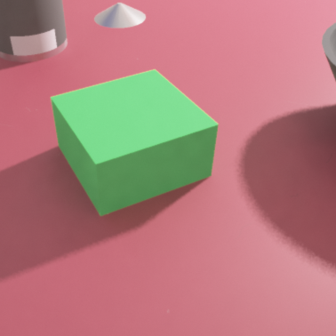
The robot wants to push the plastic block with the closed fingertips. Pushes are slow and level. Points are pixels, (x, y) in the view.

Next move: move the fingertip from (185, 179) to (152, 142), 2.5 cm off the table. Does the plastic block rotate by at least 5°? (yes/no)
no
